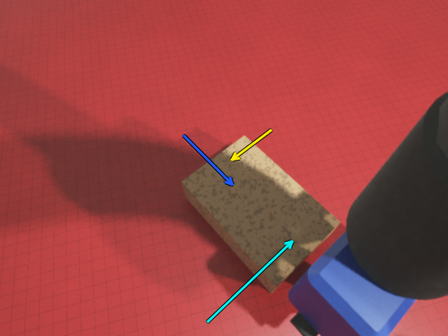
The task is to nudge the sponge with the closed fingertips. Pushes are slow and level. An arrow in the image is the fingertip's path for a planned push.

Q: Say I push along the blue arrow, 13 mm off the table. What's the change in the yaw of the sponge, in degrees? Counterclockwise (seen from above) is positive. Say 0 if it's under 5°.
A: 0
